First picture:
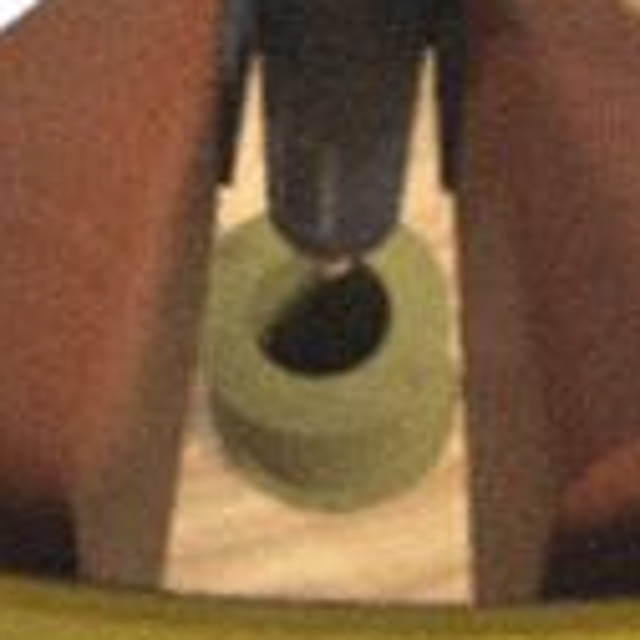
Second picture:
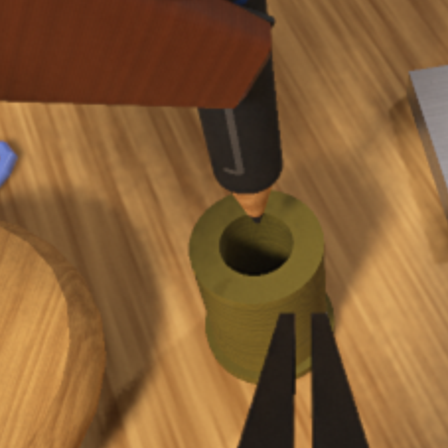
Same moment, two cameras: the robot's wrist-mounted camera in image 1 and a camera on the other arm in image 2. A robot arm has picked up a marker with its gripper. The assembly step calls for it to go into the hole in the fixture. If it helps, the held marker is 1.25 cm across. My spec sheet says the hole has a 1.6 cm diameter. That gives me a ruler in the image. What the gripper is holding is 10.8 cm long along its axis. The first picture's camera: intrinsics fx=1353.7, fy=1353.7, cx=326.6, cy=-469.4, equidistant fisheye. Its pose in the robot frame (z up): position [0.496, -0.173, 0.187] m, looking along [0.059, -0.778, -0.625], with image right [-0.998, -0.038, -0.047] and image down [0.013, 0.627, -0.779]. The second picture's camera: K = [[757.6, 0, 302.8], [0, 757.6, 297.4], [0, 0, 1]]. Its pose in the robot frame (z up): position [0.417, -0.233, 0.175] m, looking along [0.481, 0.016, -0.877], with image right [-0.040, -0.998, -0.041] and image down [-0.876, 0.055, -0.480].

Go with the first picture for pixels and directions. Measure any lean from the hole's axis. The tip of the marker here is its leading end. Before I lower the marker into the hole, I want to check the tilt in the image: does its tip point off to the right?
No

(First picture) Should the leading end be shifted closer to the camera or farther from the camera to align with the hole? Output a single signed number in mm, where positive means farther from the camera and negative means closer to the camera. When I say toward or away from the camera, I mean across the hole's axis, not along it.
-1.0

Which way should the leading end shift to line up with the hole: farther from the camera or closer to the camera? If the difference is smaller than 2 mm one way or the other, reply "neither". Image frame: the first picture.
neither
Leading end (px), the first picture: (330, 271)
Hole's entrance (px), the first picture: (320, 312)
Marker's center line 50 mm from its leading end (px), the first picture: (342, 39)
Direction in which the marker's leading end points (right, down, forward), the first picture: [-0.01, 0.78, 0.63]
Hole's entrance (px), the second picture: (256, 243)
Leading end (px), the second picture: (257, 221)
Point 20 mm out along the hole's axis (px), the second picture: (246, 186)
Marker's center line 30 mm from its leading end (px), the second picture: (241, 126)
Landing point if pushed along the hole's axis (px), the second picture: (262, 249)
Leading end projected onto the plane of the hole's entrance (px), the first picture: (335, 302)
